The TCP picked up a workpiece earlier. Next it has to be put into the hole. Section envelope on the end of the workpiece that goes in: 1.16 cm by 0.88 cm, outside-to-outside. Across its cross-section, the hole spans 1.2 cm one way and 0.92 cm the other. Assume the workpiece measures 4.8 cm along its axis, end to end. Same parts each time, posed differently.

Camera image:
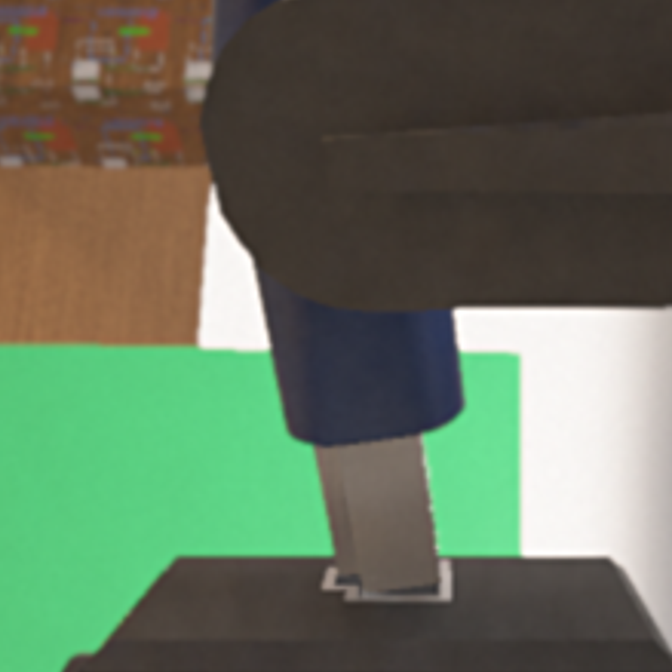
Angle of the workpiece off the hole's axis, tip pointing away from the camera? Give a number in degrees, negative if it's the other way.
17

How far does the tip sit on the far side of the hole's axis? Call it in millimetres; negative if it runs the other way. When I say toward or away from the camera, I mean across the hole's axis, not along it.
0

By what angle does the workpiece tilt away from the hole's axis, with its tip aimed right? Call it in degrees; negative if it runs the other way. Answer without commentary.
7

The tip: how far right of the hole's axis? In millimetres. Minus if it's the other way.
0
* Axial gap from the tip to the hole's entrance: 2 mm

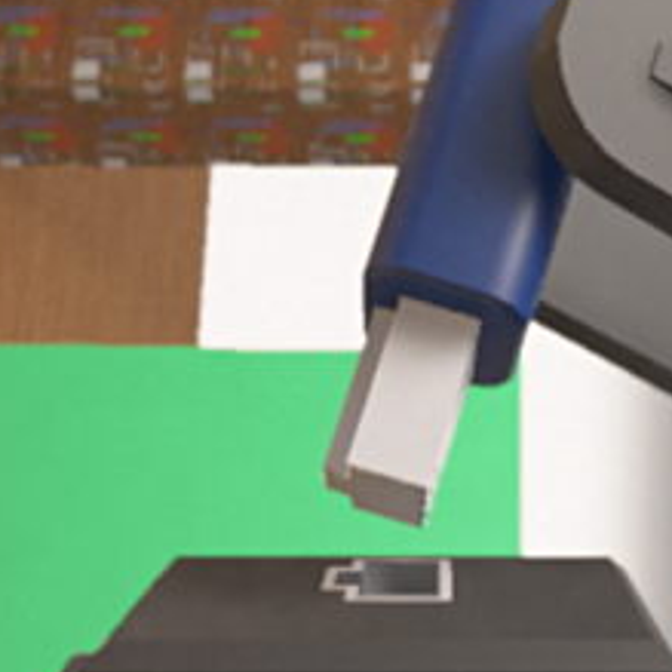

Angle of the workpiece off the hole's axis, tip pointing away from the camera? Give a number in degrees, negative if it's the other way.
-28

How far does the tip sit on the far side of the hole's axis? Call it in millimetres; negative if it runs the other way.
-5

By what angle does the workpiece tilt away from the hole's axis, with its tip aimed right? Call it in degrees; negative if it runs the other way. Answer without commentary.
-18

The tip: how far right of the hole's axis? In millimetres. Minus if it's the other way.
-1
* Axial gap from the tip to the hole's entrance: 8 mm

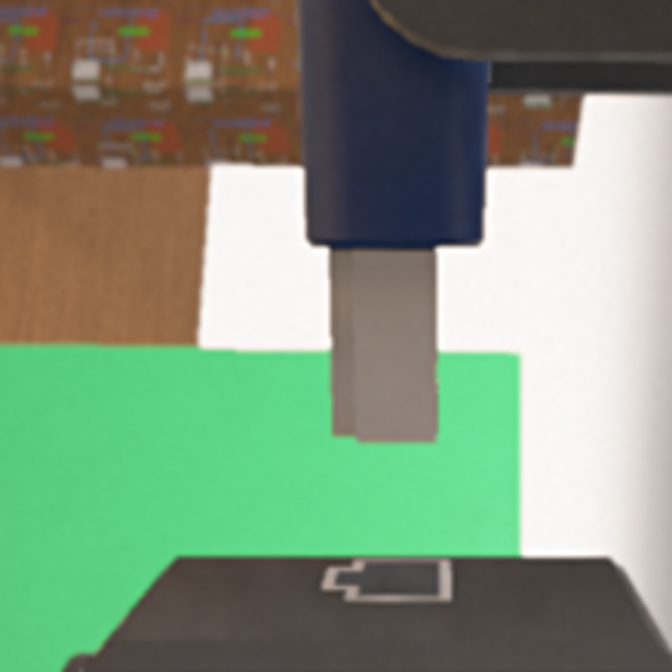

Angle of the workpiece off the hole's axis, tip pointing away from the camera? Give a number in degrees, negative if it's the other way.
0

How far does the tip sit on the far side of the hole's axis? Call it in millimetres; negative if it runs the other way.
0

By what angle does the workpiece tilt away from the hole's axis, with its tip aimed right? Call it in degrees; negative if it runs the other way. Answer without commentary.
0

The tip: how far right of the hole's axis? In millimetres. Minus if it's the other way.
0
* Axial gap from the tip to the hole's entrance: 13 mm
